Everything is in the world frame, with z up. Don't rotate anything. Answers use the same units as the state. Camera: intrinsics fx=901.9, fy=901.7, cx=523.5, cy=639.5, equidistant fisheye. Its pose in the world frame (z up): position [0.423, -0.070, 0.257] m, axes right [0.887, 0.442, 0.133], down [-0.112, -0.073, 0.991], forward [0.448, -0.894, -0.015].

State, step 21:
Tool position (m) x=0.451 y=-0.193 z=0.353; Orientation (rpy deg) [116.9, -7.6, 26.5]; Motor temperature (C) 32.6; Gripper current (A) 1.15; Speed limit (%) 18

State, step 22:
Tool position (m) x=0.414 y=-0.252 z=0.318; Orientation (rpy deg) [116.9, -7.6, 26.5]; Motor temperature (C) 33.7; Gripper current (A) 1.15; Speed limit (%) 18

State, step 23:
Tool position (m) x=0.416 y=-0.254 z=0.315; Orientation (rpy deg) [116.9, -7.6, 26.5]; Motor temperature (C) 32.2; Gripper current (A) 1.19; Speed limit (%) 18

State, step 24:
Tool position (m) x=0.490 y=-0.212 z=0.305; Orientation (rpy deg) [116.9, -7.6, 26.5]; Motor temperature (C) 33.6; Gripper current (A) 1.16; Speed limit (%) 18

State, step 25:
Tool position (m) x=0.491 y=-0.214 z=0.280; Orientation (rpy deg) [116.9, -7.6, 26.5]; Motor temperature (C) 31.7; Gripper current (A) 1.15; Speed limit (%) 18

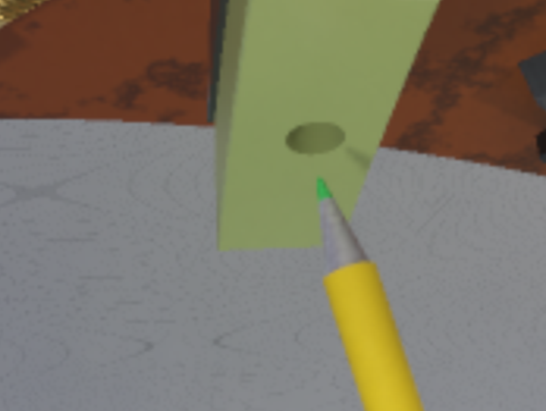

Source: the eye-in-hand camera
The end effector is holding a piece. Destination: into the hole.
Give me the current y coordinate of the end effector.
-0.214 m
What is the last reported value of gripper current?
1.15 A
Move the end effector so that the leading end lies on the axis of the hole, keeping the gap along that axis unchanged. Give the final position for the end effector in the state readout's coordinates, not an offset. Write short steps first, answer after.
Now at x=0.491 y=-0.214 z=0.280
Move by x=0.001 y=-0.005 z=0.000
x: 0.491 + 0.001 = 0.492
y: -0.214 - 0.005 = -0.219
z: 0.280 + 0.000 = 0.280
Answer: x=0.492 y=-0.219 z=0.280
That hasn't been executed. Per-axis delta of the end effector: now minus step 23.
x=0.075 y=0.040 z=-0.035
